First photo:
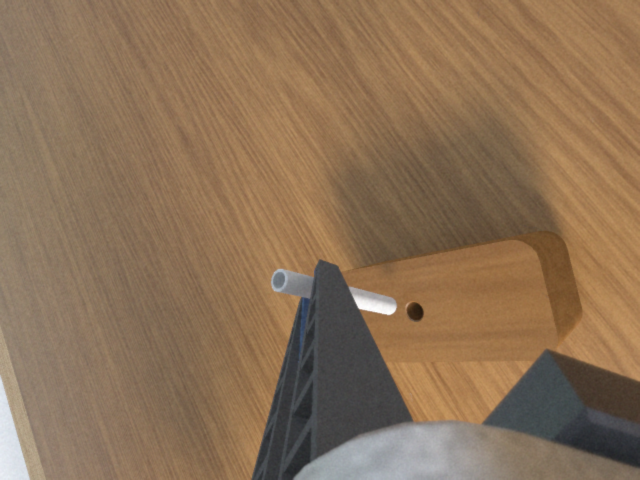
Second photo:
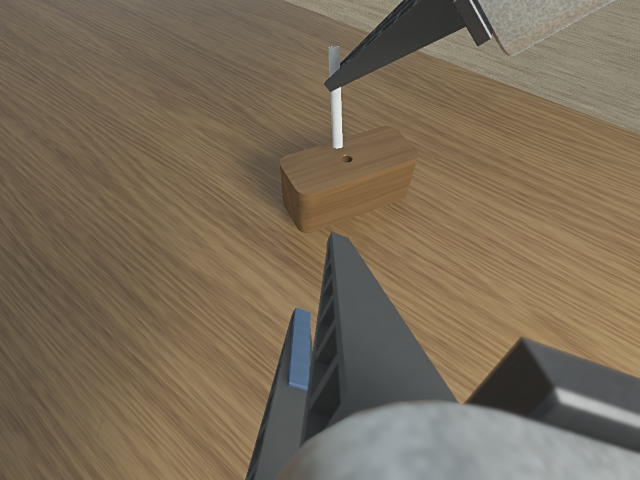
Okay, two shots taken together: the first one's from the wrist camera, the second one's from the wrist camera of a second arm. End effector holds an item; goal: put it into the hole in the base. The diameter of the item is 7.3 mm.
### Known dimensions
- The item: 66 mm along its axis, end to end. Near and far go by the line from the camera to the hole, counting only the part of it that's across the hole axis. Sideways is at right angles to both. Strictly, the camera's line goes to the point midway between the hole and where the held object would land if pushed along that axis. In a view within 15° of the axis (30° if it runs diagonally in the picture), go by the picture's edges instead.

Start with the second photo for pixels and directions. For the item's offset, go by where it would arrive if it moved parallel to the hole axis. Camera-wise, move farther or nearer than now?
Nearer
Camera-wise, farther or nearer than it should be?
Farther
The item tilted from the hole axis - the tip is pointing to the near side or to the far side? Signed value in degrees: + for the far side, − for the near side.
-17.8
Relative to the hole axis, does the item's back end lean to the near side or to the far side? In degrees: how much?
far side, 17.8 degrees
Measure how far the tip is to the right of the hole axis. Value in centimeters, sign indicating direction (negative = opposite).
-0.7
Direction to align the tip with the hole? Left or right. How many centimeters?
right, 0.7 cm
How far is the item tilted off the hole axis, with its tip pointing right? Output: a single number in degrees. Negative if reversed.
6.2
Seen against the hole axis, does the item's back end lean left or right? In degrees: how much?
left, 6.2 degrees
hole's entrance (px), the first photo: [414, 311]
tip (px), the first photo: [388, 305]
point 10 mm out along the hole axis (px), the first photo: [402, 316]
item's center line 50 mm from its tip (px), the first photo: [312, 287]
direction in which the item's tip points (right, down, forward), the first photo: [0.63, 0.23, 0.74]
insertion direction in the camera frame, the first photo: [0.65, -0.10, 0.75]
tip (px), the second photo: [337, 146]
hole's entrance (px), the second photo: [346, 158]
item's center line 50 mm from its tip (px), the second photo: [334, 73]
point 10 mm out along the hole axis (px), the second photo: [347, 147]
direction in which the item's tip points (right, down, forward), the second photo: [0.06, 0.83, 0.56]
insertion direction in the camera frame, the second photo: [-0.02, 0.61, 0.79]
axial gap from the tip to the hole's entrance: 1.0 cm
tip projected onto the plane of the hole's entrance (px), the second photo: [336, 156]
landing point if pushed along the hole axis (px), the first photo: [400, 301]
